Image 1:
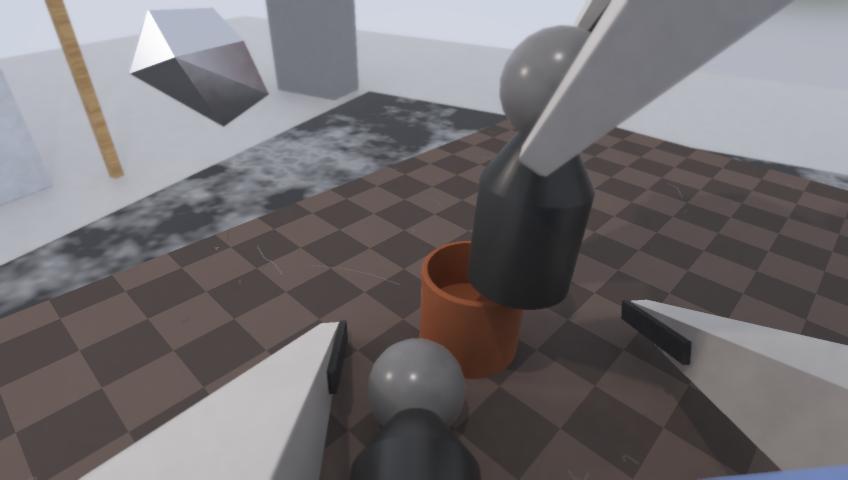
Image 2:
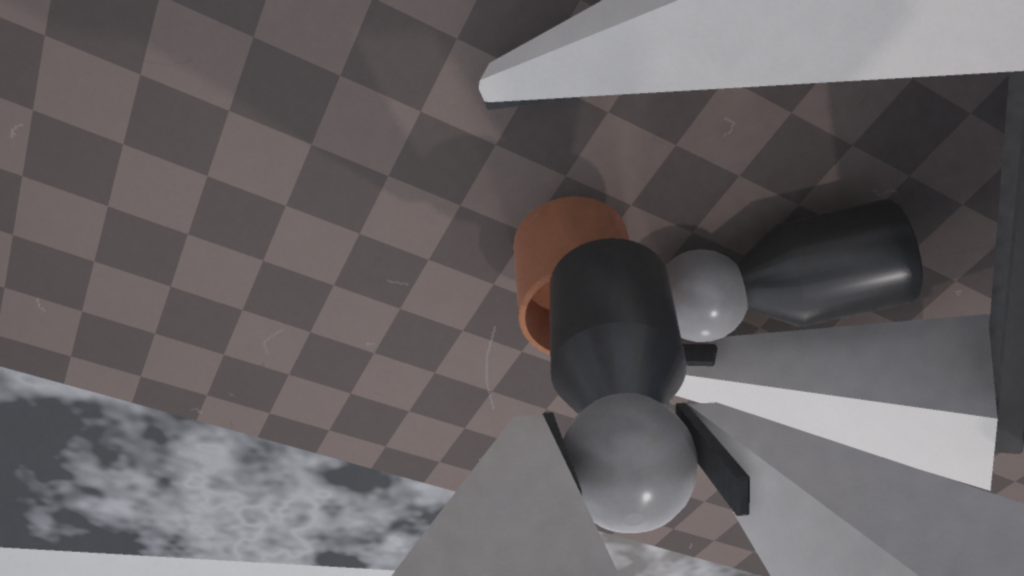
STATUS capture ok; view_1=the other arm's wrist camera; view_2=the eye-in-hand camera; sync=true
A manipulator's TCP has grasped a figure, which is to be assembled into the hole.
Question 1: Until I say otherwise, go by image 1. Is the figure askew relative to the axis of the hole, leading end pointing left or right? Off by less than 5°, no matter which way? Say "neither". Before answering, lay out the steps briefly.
Leading end at [516, 279]
50 mm back along its center line: [560, 64]
If it were straight, that would be at [553, 67]
The difference has a component of 8.1 px right
At about 5.44 px/mm, that's 8.1 / 5.44 = 1.5 mm
Its rear end leans asin(1.5 / 50) = 2° that way, so its leading end points left
Answer: neither
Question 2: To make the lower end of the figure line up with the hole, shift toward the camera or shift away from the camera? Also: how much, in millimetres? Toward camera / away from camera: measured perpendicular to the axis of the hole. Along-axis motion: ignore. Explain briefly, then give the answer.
Image 1: leading end at [516, 279], hole at [475, 269]
Image 2: leading end at [608, 285], hole at [582, 315]
Let g be the gap along the axis, d the offset away from image 1's camera, and s the offset to the right in image 1
s ≈ 10.5 mm
In image 1 it looks -1.3 mm out along the axis: 0.8 g + 0.59 d - 0.03 s = -1.3
In image 2 it looks 6.4 mm across the axis (right is positive): -0.99 d + 0.12 s = 6.4
Solving: g = 2.6 mm, d = -5.2 mm
Answer: 5.2 mm away
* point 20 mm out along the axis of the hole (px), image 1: [482, 201]
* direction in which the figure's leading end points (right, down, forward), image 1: [-0.07, 0.86, 0.50]
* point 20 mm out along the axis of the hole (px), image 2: [593, 383]
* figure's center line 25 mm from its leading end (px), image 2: [618, 370]
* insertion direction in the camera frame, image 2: [-0.04, -0.65, 0.76]
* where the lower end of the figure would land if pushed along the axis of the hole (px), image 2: [607, 277]
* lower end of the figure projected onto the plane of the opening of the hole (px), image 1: [515, 288]
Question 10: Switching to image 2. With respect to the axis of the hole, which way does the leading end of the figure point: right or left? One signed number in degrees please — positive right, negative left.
4
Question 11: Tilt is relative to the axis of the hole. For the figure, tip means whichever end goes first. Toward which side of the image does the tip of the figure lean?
Right
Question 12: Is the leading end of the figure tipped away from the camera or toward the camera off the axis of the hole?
away
